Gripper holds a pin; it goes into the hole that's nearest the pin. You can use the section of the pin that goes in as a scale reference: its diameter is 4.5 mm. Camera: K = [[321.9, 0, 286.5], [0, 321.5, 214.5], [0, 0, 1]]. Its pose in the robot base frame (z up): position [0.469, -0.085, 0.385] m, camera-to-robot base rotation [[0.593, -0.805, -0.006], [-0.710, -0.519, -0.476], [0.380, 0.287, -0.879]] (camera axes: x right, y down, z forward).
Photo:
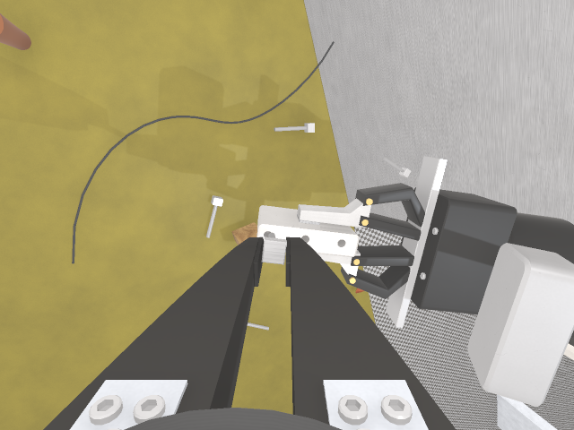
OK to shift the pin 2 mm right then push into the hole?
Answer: No. That move goes the wrong way. Tilt the pin's back end 10° away from the camera, pivoting on its tip. Move the pin 2 mm left. Then push it straight in.

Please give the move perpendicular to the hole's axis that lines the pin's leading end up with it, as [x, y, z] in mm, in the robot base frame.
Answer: [-1.6, 1.7, -0.8]

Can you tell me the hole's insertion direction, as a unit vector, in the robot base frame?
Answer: [0.16, -0.27, -0.95]

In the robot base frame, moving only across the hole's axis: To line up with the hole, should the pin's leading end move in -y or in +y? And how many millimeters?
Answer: +y, 2 mm
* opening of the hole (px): (267, 235)
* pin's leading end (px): (271, 235)
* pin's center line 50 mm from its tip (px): (274, 251)
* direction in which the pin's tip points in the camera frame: [-0.07, -0.09, 0.99]
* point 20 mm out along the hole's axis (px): (268, 245)
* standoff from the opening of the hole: 2 mm
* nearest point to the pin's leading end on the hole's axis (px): (268, 236)
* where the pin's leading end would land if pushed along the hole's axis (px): (271, 234)
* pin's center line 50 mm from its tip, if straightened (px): (274, 268)
